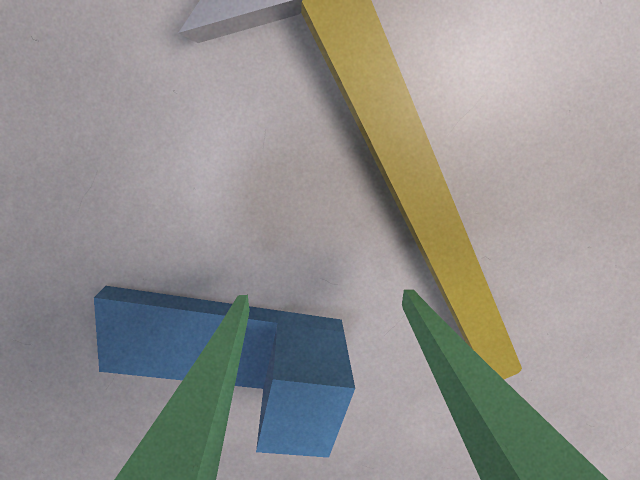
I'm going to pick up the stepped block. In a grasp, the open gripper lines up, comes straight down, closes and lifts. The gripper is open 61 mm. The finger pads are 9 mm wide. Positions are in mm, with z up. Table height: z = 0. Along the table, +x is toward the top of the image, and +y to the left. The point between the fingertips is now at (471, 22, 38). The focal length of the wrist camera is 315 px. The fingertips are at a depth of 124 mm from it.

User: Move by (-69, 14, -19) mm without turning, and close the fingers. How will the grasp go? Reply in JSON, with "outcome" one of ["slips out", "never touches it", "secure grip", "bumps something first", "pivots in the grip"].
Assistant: {"outcome": "secure grip"}

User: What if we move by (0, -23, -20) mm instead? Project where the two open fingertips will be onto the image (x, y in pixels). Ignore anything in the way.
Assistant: (307, 273) and (439, 270)

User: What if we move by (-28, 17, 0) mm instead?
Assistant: (213, 358) and (356, 351)
